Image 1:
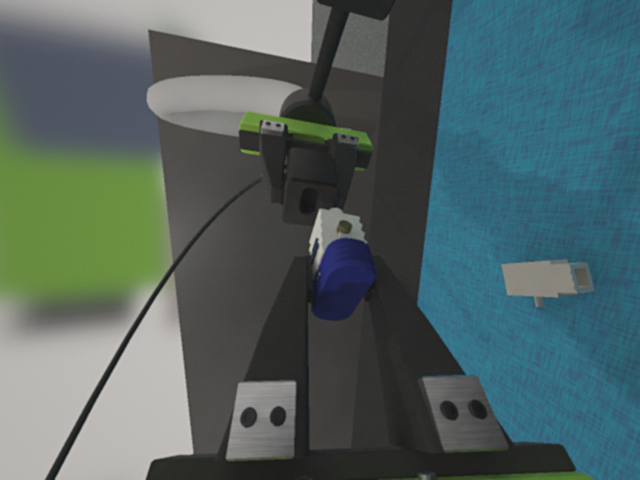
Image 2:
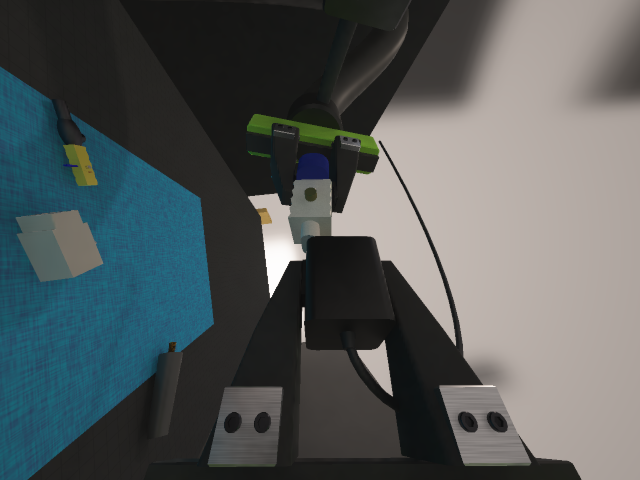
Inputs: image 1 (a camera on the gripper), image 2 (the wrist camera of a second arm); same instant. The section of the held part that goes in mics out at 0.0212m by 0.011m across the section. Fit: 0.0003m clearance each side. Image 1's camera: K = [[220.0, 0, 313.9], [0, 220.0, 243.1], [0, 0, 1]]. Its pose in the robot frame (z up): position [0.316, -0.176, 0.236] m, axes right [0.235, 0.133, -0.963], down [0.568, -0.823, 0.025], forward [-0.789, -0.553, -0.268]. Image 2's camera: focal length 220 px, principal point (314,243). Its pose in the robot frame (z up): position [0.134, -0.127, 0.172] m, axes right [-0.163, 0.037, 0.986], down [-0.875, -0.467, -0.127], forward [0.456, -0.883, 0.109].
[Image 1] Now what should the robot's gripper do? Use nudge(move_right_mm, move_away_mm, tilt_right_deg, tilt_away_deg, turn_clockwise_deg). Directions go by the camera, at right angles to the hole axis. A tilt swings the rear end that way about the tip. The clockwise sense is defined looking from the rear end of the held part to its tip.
nudge(-14.4, -9.2, 1, 6, -4)
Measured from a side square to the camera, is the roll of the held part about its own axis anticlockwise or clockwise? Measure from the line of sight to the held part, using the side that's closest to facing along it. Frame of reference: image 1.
Clockwise
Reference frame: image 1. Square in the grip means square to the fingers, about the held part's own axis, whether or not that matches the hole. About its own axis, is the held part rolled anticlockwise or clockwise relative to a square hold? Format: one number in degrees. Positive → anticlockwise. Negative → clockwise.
-14
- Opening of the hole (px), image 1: (309,202)
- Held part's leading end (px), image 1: (332,220)
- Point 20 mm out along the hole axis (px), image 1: (310,221)
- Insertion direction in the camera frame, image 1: [-0.03, -0.74, 0.67]
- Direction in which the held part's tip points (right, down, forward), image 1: [0.00, -0.66, 0.75]
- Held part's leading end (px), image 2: (310,245)
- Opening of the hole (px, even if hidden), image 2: (339,253)
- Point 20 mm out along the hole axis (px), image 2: (336,228)
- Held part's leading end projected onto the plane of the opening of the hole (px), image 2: (310,259)
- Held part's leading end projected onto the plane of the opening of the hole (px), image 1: (331,210)
